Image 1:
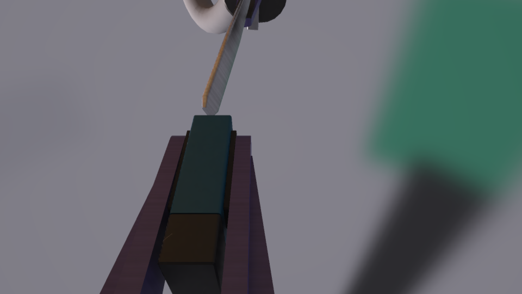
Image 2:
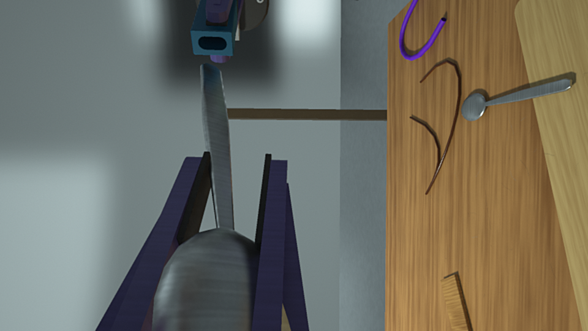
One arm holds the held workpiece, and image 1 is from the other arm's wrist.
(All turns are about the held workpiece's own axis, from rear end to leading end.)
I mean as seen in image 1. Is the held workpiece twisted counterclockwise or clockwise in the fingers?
counterclockwise

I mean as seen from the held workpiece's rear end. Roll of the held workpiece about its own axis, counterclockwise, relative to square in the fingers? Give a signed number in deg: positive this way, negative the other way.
-26

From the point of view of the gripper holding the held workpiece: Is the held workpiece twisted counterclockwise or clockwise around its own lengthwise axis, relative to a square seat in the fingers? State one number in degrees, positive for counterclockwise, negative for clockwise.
-26
